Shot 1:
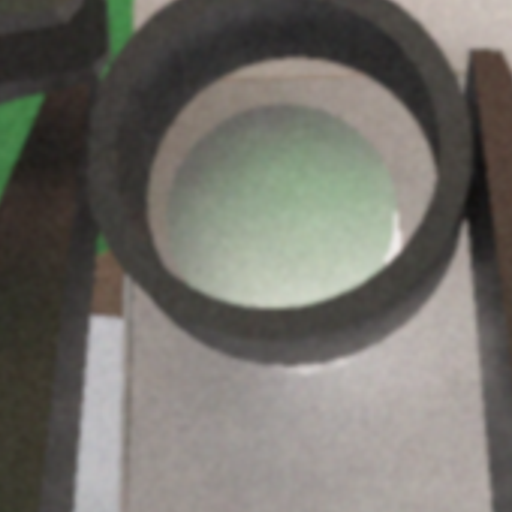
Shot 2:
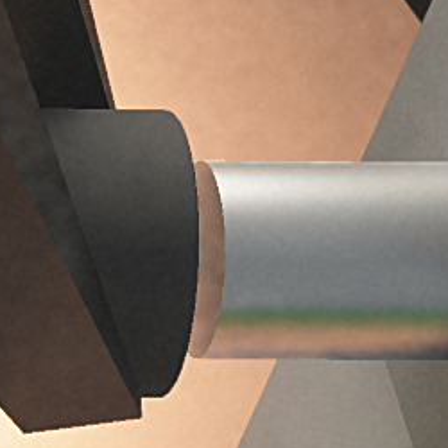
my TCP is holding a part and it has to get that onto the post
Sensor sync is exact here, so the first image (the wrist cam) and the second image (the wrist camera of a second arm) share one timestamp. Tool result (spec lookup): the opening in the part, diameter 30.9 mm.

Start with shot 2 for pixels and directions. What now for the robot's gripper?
It's lined up and straight, so slide it straight on.

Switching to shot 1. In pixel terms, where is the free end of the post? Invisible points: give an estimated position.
(280, 213)

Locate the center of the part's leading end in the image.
(291, 195)

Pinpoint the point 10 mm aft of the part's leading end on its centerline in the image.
(283, 169)

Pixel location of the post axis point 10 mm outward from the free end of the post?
(271, 188)

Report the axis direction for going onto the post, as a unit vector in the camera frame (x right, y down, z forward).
[0.09, 0.39, 0.92]

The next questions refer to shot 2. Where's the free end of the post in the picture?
(196, 260)

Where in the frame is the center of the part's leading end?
(160, 255)

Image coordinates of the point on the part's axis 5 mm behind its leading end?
(122, 255)

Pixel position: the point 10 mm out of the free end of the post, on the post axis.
(118, 259)

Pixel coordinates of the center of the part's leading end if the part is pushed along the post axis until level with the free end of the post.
(192, 255)

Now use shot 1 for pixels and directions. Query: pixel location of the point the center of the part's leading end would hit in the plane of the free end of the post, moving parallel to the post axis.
(295, 205)

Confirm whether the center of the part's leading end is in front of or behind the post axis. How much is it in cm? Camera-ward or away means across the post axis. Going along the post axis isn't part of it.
0.0 cm
